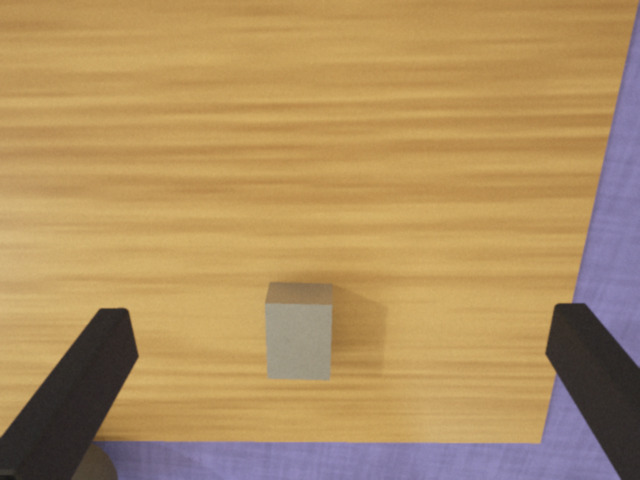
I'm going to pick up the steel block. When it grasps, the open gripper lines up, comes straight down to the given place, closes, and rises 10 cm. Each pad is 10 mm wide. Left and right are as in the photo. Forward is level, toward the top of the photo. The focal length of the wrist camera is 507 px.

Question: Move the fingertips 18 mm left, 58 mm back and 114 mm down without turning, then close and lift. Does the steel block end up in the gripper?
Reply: Yes

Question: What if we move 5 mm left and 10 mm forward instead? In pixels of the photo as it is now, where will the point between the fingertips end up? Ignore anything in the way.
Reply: [313, 290]

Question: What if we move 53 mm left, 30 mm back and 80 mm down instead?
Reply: [195, 271]

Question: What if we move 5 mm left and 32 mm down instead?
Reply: [319, 258]

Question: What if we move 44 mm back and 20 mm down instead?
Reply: [335, 418]

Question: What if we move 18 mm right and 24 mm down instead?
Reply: [410, 275]

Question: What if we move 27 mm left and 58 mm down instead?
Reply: [249, 220]
